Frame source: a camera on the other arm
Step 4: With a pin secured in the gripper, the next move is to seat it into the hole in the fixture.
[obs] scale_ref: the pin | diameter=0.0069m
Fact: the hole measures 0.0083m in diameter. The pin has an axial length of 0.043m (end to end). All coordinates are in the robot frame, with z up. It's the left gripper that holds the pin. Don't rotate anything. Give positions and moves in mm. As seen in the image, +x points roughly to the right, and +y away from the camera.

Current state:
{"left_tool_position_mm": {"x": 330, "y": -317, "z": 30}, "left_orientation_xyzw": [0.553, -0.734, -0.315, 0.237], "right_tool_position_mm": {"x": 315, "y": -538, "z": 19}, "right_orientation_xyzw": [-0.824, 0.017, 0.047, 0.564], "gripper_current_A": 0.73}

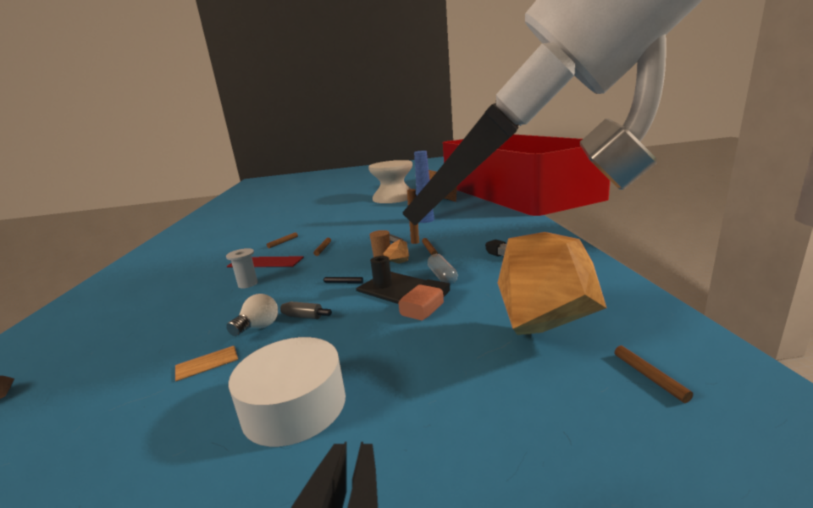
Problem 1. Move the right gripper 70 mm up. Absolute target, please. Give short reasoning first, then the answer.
Now at {"x": 315, "y": -538, "z": 19}
Move by {"x": 0, "y": 0, "z": 70}
x: 315 + 0 = 315
y: -538 + 0 = -538
z: 19 + 70 = 89
=> {"x": 315, "y": -538, "z": 89}
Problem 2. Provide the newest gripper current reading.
0.73 A
